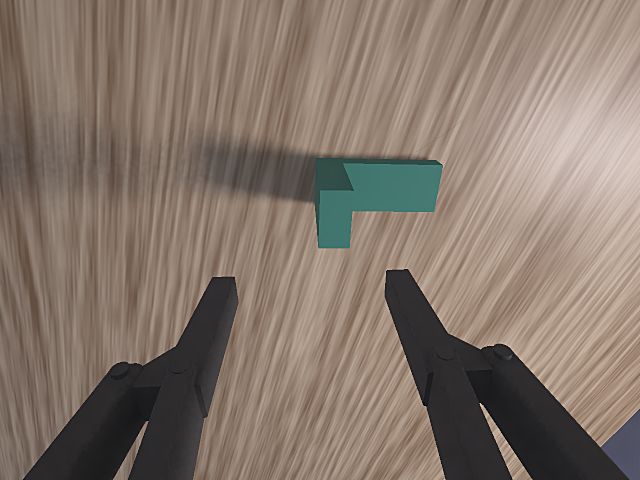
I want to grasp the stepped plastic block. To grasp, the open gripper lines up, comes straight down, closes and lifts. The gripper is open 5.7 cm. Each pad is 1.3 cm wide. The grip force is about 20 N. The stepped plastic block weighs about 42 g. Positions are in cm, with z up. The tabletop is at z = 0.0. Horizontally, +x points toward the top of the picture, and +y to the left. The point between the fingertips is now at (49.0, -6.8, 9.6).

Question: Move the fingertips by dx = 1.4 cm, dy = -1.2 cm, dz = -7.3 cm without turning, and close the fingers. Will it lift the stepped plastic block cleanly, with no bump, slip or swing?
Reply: Yes
